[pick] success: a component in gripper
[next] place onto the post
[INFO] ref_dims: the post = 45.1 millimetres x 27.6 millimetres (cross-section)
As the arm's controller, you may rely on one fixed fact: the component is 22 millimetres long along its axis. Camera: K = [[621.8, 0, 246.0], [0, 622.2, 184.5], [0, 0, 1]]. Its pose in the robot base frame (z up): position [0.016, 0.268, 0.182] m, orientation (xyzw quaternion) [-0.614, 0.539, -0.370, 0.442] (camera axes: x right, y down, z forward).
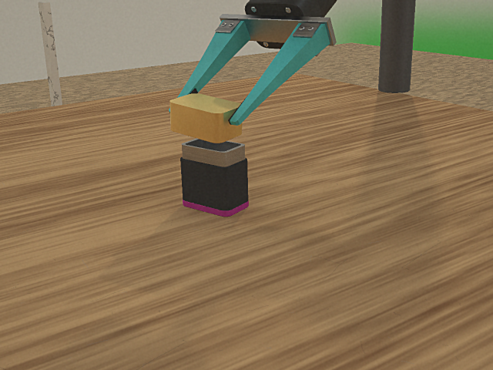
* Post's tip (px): (213, 144)

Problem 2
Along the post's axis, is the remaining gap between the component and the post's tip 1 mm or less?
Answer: No

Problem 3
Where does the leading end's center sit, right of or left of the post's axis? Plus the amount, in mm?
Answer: Left, 5 mm

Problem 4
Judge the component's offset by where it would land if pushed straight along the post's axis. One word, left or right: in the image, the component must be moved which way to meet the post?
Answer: right

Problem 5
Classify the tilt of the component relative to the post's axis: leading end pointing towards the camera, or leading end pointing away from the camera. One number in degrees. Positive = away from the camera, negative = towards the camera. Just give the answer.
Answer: 4
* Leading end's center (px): (206, 131)
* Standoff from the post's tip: 12 mm

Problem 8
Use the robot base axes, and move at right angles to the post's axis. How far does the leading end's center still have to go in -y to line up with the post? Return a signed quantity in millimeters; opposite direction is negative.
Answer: 4

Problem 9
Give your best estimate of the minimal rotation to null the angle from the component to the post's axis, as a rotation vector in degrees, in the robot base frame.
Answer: [-3, 4, 0]
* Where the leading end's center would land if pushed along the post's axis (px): (206, 146)

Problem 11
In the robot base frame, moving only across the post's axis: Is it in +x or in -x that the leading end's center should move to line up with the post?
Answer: +x

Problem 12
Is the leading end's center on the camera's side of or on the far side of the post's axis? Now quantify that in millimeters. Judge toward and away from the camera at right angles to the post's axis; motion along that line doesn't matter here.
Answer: Hard to tell from this view: probably between 17 mm to the camera's side and 4 mm to the camera's side. I'd look again from closer, or from another side.

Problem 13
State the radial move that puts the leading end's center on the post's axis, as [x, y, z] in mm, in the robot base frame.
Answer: [7.0, -3.5, 0.0]

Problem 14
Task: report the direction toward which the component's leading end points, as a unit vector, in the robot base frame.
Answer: [0.07, 0.06, -1.00]
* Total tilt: 5°
